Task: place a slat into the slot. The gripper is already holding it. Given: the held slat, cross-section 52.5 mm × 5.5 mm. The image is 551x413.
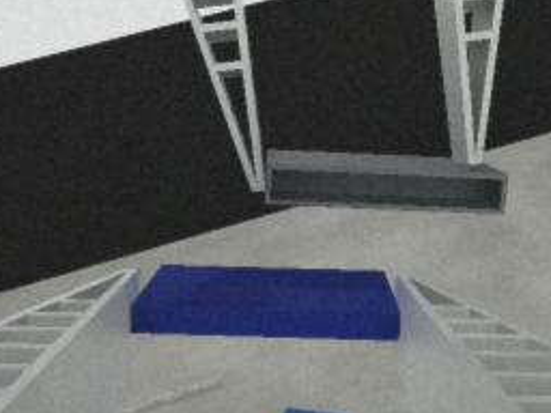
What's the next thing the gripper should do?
Swing the slat's back end 2° right, pivoting on its leading end. Move the slat 26.7 mm right and 21.1 mm up in the image. Then guide it straight in.
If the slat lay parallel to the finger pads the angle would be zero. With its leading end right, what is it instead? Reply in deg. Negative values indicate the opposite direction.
+2
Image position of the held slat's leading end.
(272, 278)
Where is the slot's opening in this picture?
(386, 189)
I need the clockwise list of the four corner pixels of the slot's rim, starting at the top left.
(271, 169), (503, 179), (500, 209), (270, 199)
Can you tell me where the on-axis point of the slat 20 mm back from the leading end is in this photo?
(268, 302)
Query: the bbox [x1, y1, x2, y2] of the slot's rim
[270, 169, 503, 209]
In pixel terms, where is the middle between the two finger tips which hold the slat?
(266, 311)
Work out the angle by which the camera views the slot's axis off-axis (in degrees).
11
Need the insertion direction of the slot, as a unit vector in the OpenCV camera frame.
[-0.02, -0.19, 0.98]
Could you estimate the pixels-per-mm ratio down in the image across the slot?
4.2
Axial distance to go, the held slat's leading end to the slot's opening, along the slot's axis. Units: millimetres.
Hard to tell from nearly end-on: about 0 to 5 mm. A side view would settle it.
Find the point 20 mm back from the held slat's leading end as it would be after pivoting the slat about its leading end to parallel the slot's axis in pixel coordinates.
(272, 302)
